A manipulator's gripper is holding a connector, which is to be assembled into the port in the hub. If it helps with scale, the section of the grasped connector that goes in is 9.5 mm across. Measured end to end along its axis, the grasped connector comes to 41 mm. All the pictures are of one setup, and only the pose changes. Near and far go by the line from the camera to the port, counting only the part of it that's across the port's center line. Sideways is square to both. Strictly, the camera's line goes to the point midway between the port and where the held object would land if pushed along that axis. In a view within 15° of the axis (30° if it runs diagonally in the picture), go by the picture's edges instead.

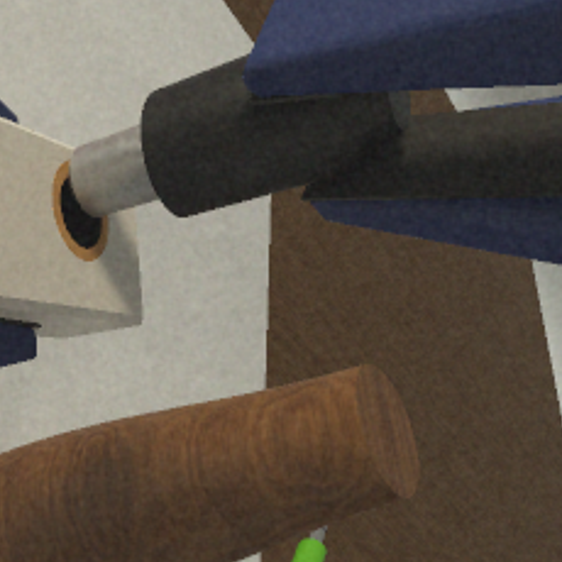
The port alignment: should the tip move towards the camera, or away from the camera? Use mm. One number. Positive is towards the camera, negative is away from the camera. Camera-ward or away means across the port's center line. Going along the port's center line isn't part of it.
1.5
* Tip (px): x=82, y=184
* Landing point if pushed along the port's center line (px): x=80, y=184
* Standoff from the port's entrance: 0.2 mm

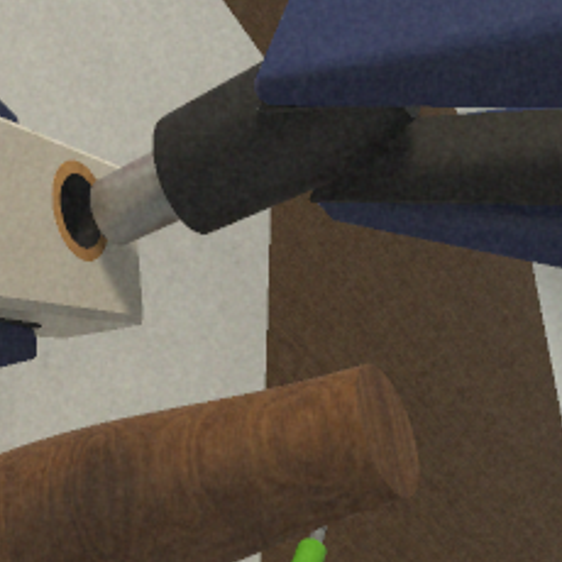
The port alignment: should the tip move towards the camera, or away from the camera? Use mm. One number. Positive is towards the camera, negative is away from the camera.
3.7
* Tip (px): x=104, y=216
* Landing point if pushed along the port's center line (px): x=97, y=218
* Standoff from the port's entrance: 1.1 mm

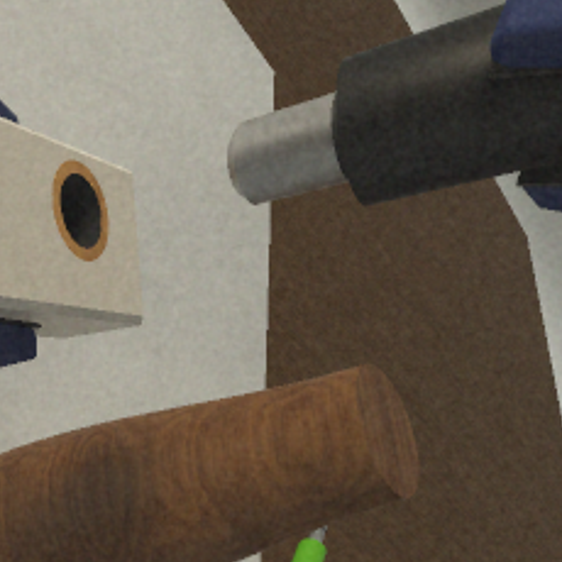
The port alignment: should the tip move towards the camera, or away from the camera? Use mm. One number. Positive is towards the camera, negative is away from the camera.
0.0
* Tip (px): x=238, y=167
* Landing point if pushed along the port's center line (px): x=81, y=211
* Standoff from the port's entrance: 22.9 mm
